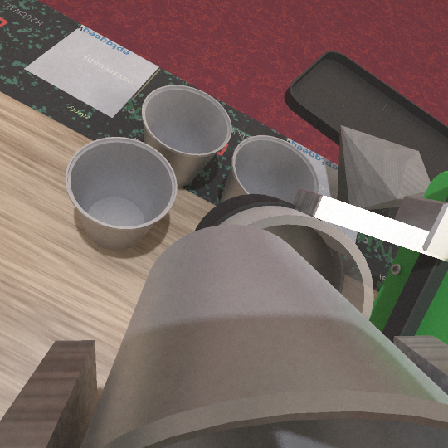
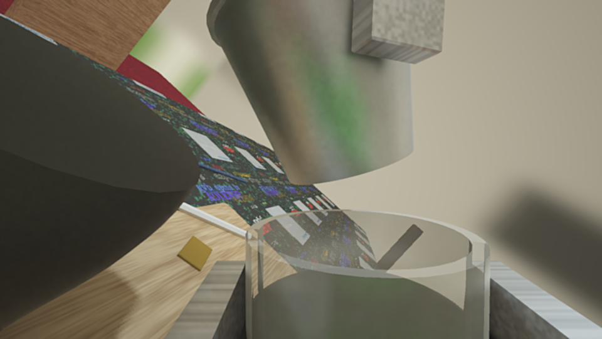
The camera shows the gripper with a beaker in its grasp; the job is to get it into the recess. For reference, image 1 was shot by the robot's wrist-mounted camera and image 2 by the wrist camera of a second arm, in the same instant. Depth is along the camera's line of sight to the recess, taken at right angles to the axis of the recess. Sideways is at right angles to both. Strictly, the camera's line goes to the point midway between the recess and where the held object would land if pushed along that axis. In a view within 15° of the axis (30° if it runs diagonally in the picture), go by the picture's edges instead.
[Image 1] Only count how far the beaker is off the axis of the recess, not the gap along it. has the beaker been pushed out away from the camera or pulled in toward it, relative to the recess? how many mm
pulled in toward the camera, 18 mm
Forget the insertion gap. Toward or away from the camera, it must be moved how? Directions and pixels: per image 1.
Away from the camera
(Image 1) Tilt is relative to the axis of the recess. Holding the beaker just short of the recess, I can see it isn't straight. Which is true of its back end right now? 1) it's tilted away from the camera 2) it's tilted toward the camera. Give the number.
1
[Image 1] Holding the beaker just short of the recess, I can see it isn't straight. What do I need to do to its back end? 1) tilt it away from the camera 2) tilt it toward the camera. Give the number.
2
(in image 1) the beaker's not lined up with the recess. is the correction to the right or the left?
to the right
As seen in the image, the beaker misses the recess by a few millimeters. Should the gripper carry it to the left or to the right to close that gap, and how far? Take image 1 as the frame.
To the right, 14 mm
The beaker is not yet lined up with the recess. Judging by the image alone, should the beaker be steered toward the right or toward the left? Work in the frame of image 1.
Toward the right
